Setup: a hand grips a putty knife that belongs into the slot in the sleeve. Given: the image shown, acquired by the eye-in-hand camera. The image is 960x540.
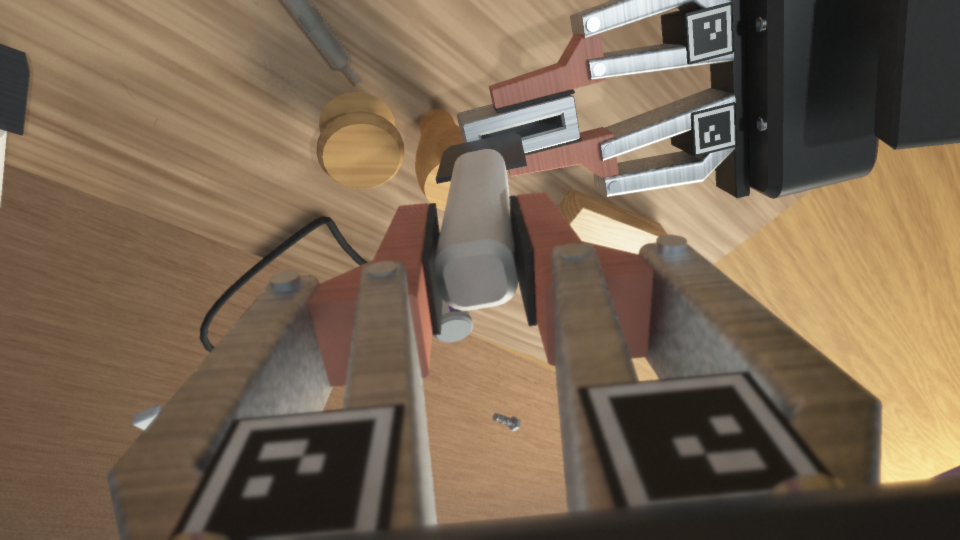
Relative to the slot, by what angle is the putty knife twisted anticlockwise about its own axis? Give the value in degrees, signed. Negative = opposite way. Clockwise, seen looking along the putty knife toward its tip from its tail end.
-1

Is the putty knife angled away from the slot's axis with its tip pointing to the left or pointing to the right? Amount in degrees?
7° right

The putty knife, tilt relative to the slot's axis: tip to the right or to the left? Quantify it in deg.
7° right

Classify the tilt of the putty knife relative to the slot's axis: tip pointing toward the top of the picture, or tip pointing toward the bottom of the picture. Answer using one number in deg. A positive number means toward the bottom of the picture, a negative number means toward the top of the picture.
-3

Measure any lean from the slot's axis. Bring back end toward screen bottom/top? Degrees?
Toward screen top, 3°

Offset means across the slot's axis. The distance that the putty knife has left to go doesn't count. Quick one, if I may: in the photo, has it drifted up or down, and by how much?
Down, 3 mm

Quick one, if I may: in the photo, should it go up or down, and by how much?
Up, 3 mm

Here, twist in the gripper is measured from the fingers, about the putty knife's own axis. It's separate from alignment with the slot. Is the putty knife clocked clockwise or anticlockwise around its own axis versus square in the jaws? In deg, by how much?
7° anticlockwise

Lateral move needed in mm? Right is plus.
15 mm

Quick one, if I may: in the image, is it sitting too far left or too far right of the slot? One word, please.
left
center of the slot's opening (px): (522, 131)
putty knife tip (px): (482, 140)
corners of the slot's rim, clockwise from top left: (480, 136), (561, 114), (563, 127), (483, 148)
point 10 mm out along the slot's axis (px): (527, 136)
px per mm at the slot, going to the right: 2.7
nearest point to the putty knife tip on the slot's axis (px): (523, 132)
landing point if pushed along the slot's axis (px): (481, 139)
